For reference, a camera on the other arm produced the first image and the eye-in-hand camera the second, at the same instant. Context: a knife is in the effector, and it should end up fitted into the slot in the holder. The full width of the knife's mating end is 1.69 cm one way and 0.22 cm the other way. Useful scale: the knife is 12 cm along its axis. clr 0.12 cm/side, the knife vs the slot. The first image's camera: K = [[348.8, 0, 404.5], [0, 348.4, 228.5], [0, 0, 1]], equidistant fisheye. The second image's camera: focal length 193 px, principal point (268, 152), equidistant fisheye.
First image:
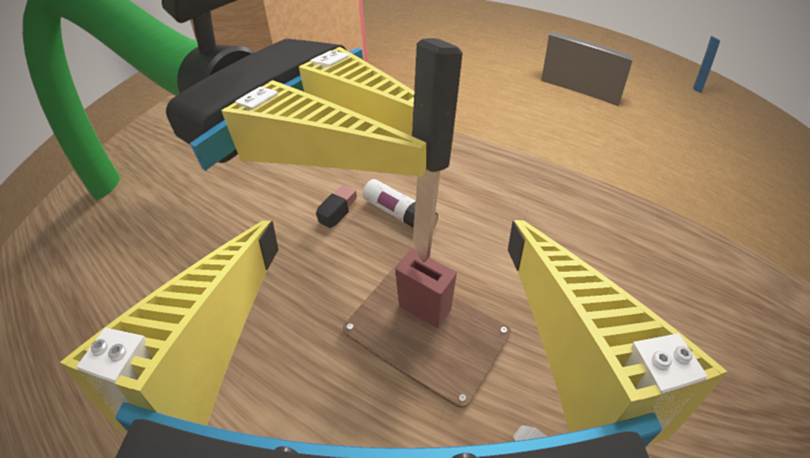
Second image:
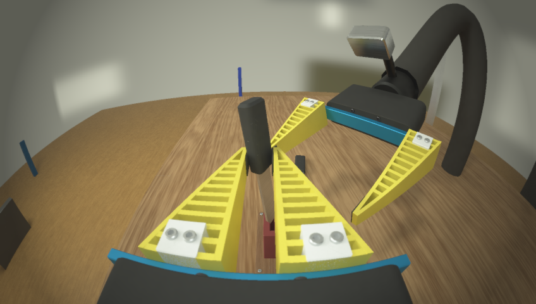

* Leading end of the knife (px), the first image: (420, 257)
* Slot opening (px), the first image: (425, 270)
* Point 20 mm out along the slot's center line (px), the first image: (426, 250)
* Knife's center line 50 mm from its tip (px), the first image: (427, 186)
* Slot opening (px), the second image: (272, 223)
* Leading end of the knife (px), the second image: (272, 220)
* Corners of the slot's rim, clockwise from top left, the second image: (270, 216), (274, 216), (274, 230), (270, 230)
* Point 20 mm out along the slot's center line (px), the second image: (272, 210)
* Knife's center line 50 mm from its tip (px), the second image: (265, 181)
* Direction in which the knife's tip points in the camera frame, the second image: [0.13, 0.86, 0.48]
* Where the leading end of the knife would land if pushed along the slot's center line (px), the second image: (272, 226)
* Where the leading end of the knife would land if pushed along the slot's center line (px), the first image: (420, 266)

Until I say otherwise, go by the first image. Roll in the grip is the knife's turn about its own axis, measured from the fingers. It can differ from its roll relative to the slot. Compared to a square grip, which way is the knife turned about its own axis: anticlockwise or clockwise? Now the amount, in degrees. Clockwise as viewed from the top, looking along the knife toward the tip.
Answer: Clockwise, 30 degrees

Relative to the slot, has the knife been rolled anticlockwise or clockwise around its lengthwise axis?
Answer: Clockwise

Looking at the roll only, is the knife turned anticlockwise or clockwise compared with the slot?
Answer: Clockwise

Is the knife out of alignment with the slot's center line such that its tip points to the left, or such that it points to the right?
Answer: Left

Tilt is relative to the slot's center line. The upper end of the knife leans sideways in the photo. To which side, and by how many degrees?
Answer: Right, 4°

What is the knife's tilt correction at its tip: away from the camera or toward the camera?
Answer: The tip needs 7° away from the camera.

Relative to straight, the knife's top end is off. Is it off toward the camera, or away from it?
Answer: away

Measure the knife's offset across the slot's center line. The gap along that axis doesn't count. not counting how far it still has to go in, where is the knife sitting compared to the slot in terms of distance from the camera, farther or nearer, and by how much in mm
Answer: farther, 3 mm

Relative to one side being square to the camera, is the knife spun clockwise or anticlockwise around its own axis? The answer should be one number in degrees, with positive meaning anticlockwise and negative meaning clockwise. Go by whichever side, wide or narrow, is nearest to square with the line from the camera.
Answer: 31

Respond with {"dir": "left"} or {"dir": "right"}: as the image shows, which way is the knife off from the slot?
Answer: {"dir": "left"}

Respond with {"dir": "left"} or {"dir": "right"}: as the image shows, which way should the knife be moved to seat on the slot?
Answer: {"dir": "right"}

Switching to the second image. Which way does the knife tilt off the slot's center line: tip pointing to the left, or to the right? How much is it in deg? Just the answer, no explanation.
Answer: Right, 8 degrees

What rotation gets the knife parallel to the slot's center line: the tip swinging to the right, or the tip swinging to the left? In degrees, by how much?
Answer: Left, 8 degrees
